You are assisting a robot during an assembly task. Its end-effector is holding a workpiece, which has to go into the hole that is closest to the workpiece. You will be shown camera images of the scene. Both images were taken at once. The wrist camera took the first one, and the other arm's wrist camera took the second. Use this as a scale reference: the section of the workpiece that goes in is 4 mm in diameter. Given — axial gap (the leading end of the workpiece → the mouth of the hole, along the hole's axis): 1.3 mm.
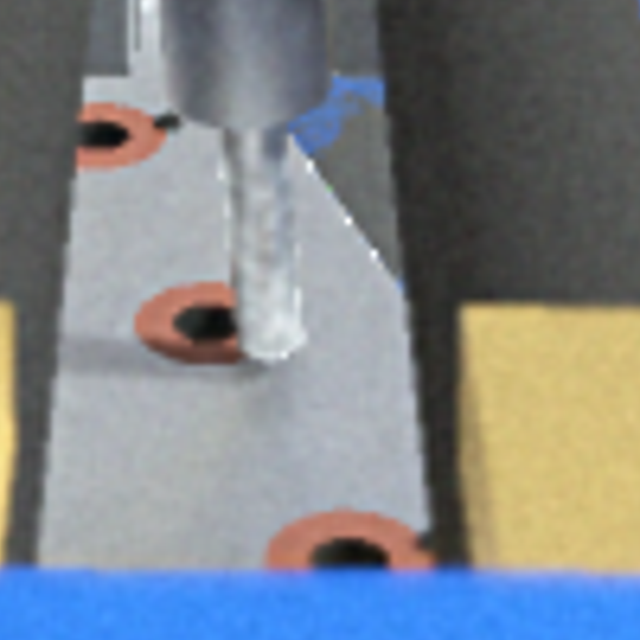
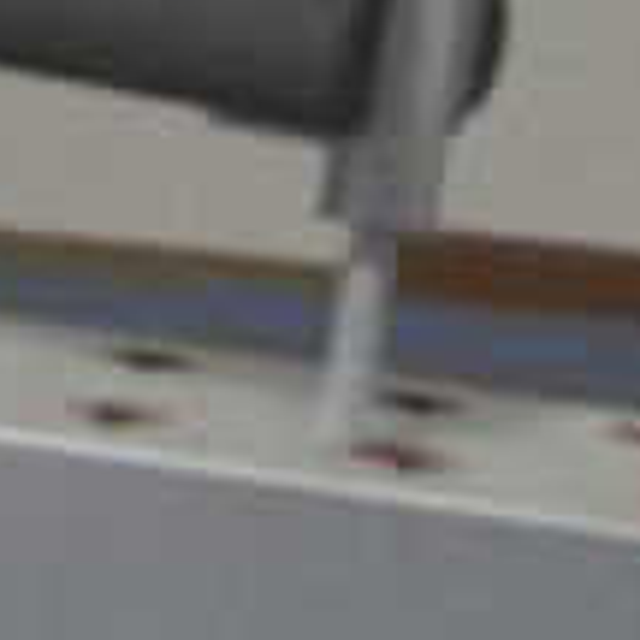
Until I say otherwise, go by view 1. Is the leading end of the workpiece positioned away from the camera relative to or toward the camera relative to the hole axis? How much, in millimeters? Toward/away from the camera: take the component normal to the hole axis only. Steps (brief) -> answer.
View 1: tip at (270, 347), hole at (209, 323)
View 2: tip at (342, 438), hole at (406, 458)
Let g be the gap along the axis, d the offset away from view 1's camera, and s the offset to the right in view 1
s ≈ 3.8 mm
In view 1 it looks -1.4 mm out along the axis: 0.84 g + 0.54 d - 0.01 s = -1.4
In view 2 it looks -5.6 mm across the axis (right is positive): 0.95 d - 0.33 s = -5.6
Solving: g = 1.3 mm, d = -4.6 mm
Answer: Toward, 4.6 mm

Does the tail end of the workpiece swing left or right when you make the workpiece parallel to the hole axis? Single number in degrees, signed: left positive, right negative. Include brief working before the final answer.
Tip at (270, 347)
20 mm back along its center line: (246, 56)
If it were straight, that would be at (274, 51)
The difference has a component of 28.3 px left
At about 17.36 px/mm, that's 28.3 / 17.36 = 1.6 mm
Its tail end leans asin(1.6 / 20) = 5° that way, so its tip points right
Answer: -5
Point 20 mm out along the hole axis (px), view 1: (210, 34)
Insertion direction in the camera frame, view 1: [-0.01, 0.93, 0.37]
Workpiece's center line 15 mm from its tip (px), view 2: (369, 259)
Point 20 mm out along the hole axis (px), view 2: (442, 223)
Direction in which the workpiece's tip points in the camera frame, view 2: [-0.15, 0.97, 0.20]
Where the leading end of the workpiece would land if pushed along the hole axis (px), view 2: (340, 453)
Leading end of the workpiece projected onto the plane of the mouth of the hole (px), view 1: (270, 366)
